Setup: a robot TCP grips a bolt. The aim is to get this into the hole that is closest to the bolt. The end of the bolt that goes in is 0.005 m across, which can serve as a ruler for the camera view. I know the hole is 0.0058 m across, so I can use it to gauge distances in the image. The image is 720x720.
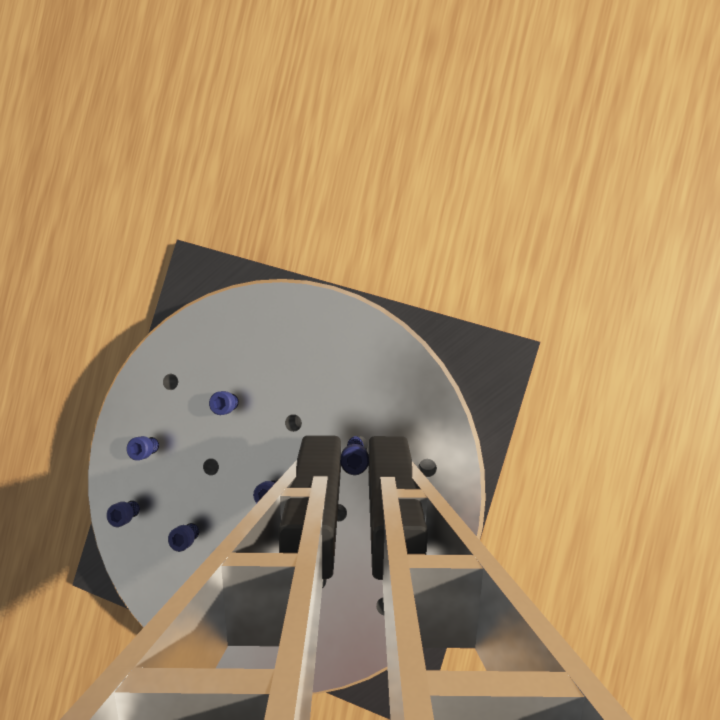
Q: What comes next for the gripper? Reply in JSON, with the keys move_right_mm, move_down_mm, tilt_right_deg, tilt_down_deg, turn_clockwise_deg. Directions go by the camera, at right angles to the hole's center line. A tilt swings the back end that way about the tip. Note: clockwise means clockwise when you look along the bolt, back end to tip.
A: {"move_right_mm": -0.2, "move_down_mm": 1.5, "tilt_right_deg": -8, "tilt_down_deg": -5, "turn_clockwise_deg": 0}
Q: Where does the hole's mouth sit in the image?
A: [358, 444]
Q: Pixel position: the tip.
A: [355, 444]
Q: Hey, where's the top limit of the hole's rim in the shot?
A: [358, 435]
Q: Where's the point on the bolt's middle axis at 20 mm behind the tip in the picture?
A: [354, 461]
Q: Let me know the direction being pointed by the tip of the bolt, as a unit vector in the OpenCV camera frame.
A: [0.00, -0.04, 1.00]
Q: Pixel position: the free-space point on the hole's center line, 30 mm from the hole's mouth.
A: [342, 460]
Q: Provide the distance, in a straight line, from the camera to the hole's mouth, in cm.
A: 15.9 cm
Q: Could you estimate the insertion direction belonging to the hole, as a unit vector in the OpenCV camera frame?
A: [0.15, 0.04, 0.99]
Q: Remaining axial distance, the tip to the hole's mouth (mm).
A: Hard to tell when looking along the axis: probably 0 to 15 mm. A side view would settle it.
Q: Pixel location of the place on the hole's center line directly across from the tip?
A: [354, 449]
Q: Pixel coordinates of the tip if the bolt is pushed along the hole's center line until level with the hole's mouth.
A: [359, 440]
